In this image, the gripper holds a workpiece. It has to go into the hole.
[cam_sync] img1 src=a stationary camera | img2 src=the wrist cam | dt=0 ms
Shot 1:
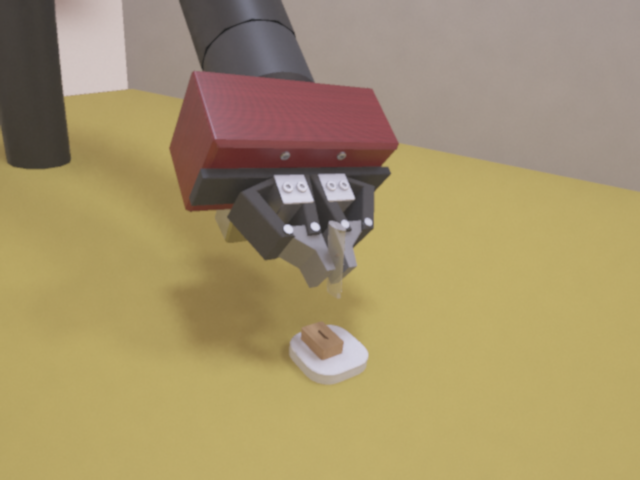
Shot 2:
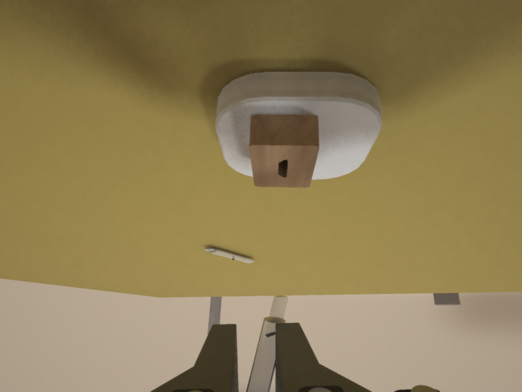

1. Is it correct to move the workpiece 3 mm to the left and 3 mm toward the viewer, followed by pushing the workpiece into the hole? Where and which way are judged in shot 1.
Not yet. That move goes the wrong way. Tilt the workpiece's tail end 3° to the right and 16° away from the viewer, pivoting on its leading end. Twist it 18° clockwise, as seen from its tail end. Move the workpiece 3 mm to the left and 3 mm away from the viewer. Then slide it straight in.
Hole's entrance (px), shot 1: [322, 334]
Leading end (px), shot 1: [333, 295]
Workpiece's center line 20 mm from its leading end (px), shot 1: [334, 268]
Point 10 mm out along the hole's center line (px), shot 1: [324, 320]
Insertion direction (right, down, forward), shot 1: [-0.10, 0.90, 0.43]
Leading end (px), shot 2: [280, 296]
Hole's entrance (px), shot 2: [282, 169]
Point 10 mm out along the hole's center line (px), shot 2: [282, 208]
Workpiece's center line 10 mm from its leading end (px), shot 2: [269, 343]
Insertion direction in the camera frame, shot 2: [0.04, -0.93, 0.37]
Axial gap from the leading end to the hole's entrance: 29 mm
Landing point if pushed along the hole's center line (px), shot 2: [282, 176]
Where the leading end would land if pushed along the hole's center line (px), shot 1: [327, 339]
